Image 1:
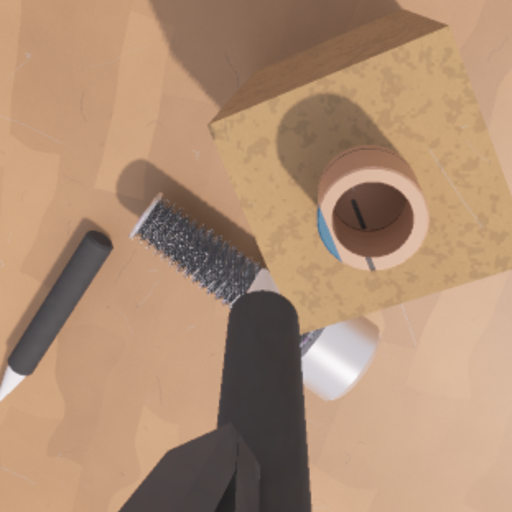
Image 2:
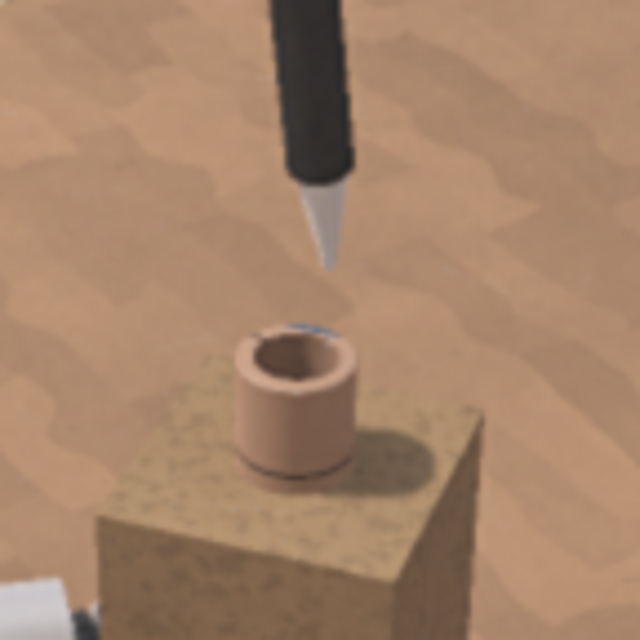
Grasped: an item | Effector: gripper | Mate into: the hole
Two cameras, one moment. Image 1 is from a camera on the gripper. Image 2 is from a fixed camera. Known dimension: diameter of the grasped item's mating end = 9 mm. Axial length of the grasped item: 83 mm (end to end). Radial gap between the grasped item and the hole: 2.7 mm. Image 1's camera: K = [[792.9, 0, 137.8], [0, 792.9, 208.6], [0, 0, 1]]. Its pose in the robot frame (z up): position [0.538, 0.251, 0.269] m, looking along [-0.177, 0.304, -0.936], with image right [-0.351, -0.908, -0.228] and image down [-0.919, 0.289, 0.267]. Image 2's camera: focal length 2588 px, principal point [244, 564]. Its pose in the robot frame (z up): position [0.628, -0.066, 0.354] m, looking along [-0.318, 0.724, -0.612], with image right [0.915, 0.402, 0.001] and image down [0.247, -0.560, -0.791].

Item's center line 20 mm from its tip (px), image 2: [320, 161]
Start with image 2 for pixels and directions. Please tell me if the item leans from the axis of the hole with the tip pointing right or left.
Right
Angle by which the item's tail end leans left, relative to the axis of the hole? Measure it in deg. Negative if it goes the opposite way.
6
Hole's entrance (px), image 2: [296, 356]
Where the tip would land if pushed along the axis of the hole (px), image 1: [266, 265]
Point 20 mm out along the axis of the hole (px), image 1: [378, 255]
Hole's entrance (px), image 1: [372, 220]
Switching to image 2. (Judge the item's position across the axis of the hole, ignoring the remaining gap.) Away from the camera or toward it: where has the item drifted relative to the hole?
Away from it
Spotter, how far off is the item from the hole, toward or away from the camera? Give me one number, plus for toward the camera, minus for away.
-20.5 mm
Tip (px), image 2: [330, 267]
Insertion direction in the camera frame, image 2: [0.00, 0.79, 0.61]
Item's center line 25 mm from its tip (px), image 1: [262, 340]
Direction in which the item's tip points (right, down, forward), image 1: [0.16, -0.34, 0.93]
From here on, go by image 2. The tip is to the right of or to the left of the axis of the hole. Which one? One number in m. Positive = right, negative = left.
0.0052
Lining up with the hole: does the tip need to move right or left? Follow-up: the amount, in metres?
0.0052 m left
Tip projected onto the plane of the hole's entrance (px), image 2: [329, 289]
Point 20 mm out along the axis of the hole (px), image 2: [298, 248]
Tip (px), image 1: [264, 273]
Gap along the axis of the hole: 0.0042 m
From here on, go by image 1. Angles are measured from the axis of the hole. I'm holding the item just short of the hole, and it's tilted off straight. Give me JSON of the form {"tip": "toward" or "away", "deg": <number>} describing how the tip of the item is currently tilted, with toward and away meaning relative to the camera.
{"tip": "toward", "deg": 4}
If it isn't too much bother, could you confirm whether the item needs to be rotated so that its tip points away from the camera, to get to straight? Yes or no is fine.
Yes
